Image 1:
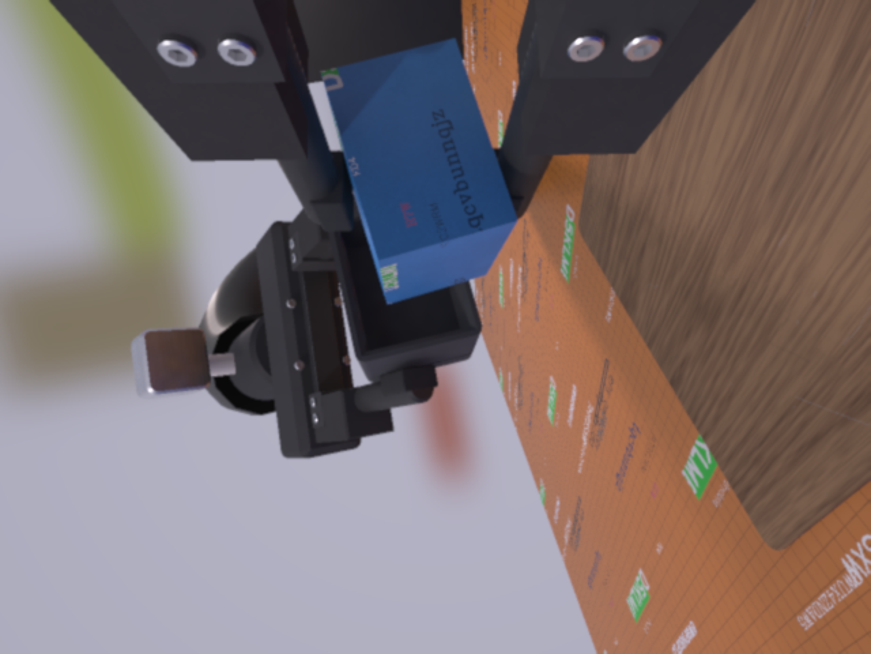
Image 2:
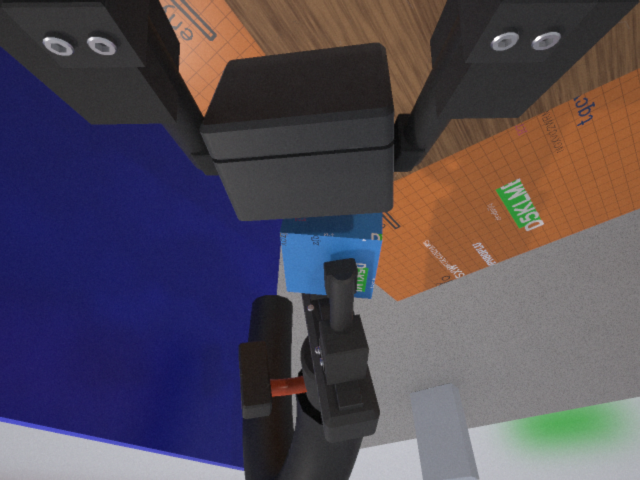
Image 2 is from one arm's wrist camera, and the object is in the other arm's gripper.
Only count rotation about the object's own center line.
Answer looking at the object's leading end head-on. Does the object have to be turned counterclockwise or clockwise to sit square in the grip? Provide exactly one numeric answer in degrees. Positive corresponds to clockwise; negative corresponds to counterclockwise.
-16
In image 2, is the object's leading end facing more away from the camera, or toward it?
Toward
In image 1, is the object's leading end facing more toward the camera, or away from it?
Away
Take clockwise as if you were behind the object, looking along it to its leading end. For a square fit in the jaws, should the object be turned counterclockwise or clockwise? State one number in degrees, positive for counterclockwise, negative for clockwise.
-16
